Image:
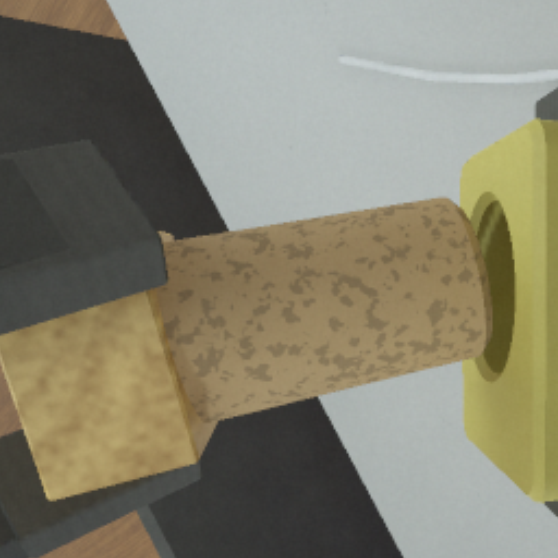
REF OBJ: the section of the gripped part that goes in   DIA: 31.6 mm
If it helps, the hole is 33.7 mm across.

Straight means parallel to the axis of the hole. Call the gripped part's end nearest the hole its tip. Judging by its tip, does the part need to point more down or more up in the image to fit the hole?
down
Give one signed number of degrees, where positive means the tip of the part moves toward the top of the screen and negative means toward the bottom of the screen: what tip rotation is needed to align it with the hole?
-11.1
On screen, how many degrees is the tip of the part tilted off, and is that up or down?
11.1°, up
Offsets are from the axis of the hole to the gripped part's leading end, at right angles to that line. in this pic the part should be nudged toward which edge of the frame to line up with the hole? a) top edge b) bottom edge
b
